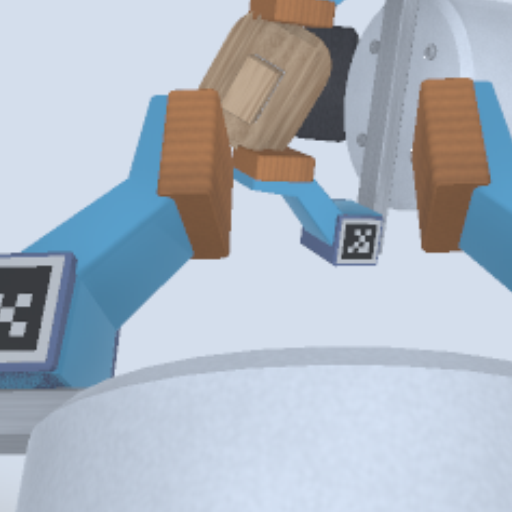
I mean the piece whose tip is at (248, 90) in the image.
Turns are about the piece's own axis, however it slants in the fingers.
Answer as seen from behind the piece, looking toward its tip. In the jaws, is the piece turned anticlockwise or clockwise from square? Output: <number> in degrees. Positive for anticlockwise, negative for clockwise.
24
